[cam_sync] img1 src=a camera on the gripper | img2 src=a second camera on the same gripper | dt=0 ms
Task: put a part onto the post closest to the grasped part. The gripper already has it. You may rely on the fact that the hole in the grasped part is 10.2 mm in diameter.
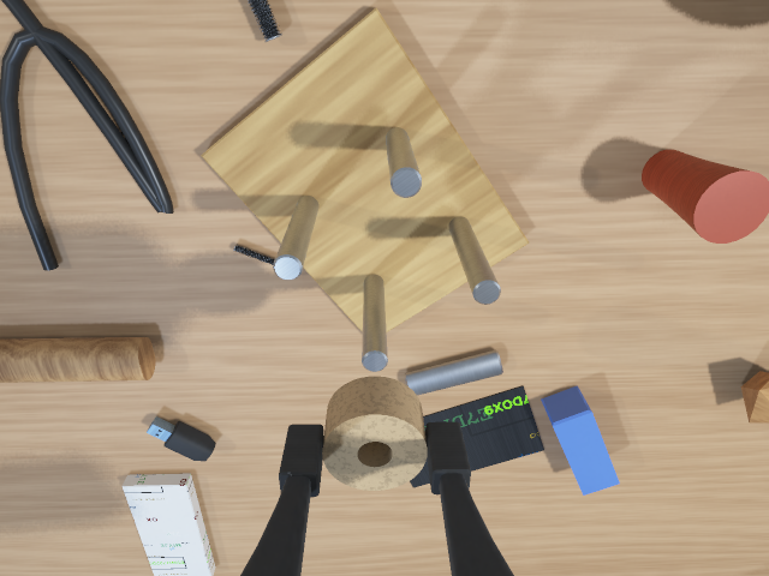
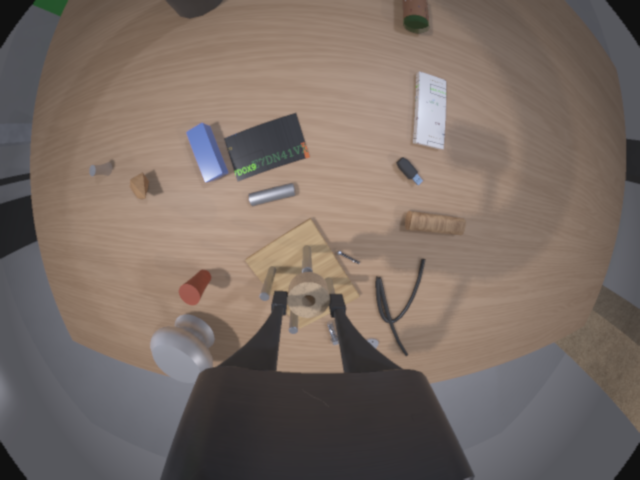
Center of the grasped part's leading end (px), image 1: (374, 413)
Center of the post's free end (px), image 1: (374, 362)
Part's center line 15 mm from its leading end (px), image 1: (374, 448)
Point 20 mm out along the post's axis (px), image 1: (375, 398)
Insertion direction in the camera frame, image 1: [-0.02, -0.47, 0.88]
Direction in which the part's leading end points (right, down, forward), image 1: [-0.02, -0.47, 0.88]
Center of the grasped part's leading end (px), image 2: (308, 289)
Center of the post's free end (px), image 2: (307, 272)
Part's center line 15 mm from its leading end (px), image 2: (308, 299)
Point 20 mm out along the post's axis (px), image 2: (307, 282)
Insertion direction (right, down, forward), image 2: [-0.06, -0.31, 0.95]
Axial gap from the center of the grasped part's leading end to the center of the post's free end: 28.7 mm
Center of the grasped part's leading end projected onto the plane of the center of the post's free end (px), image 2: (307, 273)
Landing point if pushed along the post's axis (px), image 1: (374, 359)
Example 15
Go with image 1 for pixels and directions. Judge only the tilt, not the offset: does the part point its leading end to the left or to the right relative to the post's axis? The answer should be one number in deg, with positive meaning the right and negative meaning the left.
0
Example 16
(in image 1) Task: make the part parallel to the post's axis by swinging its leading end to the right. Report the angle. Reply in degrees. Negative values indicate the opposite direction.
0
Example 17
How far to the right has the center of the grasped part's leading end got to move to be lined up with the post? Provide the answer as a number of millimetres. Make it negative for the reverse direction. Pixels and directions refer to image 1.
0.3
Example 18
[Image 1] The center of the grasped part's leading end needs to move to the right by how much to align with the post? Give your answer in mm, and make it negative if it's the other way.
0.3
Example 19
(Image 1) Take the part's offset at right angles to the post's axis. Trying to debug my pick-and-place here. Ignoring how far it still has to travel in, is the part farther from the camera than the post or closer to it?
Closer
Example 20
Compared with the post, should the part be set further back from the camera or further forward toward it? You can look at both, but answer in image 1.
Further back
